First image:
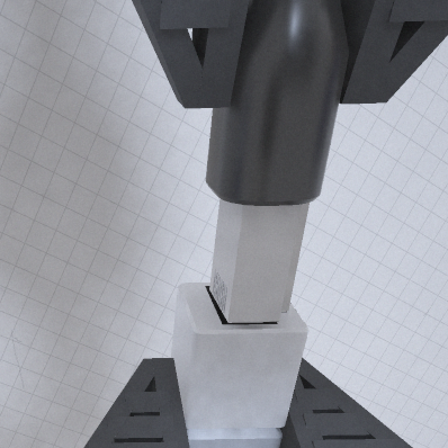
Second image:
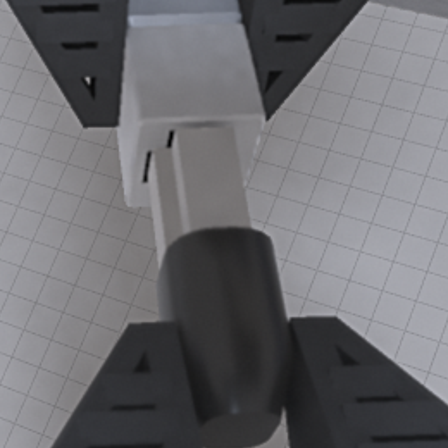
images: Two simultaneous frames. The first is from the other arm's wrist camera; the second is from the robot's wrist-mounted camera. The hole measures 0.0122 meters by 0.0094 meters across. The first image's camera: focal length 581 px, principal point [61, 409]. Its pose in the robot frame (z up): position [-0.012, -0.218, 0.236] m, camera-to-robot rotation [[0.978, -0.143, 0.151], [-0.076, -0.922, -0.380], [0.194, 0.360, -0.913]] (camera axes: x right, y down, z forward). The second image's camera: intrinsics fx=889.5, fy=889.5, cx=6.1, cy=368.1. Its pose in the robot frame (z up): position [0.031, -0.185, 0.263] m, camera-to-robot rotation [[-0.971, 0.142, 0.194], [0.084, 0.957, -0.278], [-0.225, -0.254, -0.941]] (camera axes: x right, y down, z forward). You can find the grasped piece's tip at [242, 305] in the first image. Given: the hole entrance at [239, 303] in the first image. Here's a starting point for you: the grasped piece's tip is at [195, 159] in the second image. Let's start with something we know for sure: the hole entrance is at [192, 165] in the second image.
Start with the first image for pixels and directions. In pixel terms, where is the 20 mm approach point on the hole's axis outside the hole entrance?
[264, 150]
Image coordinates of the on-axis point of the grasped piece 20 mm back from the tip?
[265, 147]
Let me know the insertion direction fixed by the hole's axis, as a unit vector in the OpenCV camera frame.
[0.03, 0.81, 0.59]
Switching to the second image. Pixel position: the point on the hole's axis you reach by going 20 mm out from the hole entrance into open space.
[215, 301]
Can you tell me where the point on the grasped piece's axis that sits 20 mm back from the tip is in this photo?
[217, 302]
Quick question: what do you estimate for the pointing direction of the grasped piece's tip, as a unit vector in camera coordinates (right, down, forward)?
[-0.03, -0.90, 0.44]
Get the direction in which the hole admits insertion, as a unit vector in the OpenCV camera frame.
[-0.03, -0.87, 0.50]
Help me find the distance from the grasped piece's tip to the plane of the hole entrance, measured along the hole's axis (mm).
0.5
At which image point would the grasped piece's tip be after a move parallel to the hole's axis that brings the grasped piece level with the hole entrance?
[195, 155]
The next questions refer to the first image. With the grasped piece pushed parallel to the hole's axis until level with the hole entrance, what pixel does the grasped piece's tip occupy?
[241, 309]
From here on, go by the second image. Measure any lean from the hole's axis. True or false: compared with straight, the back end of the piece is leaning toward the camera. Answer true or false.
false
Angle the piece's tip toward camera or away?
away
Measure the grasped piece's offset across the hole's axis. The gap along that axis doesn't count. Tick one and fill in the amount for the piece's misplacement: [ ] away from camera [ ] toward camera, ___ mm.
Toward camera, 1.6 mm
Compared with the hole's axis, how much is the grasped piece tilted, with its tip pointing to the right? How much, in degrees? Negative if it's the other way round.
1
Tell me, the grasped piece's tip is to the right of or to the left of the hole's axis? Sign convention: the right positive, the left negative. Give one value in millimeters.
0.6
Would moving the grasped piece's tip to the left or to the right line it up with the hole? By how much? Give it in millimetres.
0.6 mm left
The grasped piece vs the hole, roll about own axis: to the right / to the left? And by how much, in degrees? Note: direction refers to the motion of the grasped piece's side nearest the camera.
0°
